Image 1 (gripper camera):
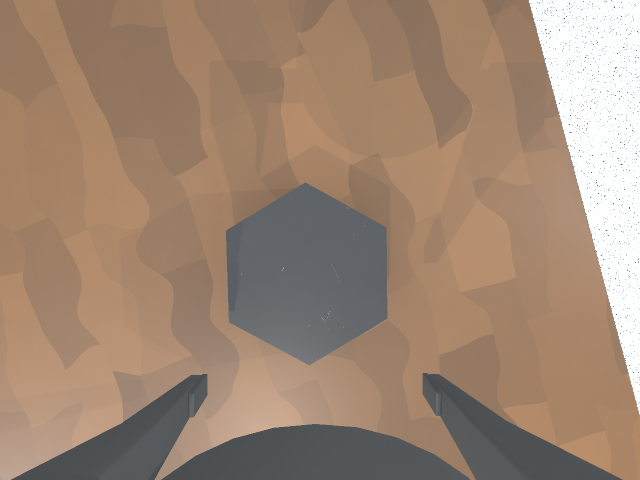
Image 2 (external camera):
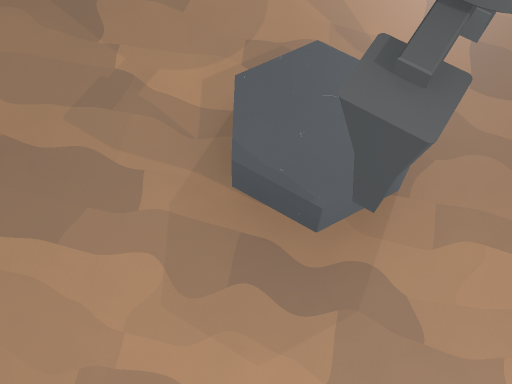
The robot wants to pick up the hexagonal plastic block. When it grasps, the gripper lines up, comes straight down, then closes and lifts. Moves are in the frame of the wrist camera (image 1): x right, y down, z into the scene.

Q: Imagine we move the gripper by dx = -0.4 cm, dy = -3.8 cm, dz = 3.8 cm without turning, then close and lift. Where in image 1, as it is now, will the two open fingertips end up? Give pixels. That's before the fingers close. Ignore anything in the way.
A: (223, 279) and (393, 278)

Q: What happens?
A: It's held firmly, and lifts cleanly.

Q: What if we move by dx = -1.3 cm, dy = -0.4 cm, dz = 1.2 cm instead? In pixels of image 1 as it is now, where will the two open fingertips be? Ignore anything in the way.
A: (186, 364) and (384, 363)

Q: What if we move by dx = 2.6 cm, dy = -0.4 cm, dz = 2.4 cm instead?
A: (279, 354) and (464, 354)
